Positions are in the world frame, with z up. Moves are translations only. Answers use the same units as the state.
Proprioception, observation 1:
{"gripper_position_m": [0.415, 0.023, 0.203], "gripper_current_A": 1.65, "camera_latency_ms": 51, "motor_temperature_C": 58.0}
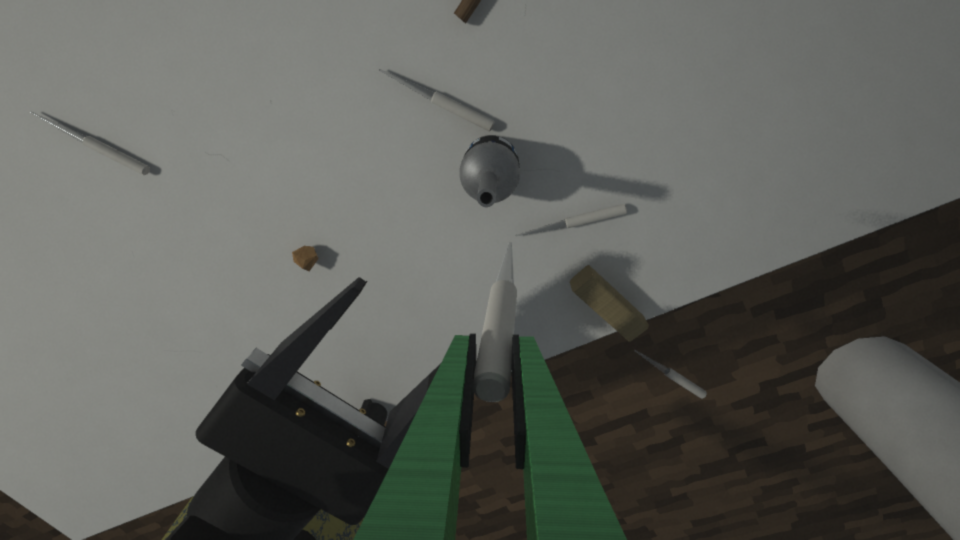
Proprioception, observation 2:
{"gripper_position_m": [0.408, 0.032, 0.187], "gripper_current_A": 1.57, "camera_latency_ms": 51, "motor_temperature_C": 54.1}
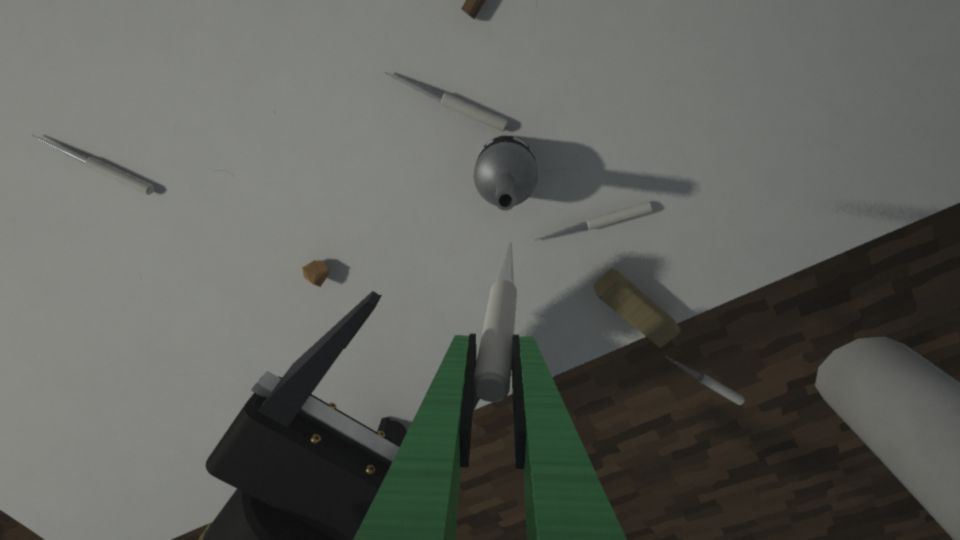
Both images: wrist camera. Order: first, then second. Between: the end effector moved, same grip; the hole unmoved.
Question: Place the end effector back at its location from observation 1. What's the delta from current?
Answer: [0.007, -0.009, 0.016]
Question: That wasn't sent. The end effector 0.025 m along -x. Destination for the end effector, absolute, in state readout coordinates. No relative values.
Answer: [0.383, 0.032, 0.187]
